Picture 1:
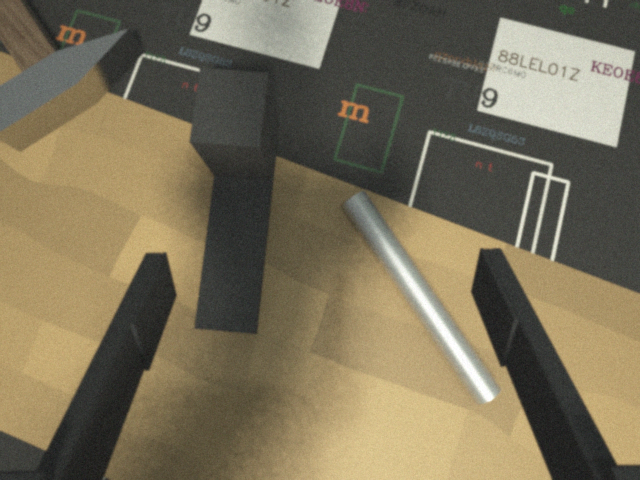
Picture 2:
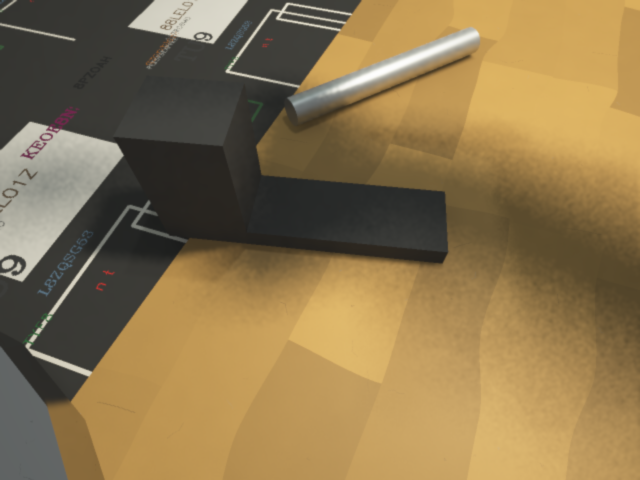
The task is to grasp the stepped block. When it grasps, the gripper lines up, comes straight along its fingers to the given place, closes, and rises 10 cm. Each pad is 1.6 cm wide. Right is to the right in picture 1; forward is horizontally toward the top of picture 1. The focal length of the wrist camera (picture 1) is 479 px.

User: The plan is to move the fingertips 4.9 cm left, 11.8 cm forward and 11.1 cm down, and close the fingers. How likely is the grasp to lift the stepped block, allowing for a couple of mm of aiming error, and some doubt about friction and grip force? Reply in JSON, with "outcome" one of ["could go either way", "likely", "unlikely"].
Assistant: {"outcome": "likely"}

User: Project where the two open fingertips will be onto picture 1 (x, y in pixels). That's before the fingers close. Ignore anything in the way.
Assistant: [157, 83] and [309, 81]

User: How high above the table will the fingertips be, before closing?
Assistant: 7.1 cm

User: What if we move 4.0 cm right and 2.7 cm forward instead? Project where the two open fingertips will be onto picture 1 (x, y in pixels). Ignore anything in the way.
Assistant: [315, 180] and [609, 176]

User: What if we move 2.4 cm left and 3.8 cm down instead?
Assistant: [137, 285] and [373, 283]
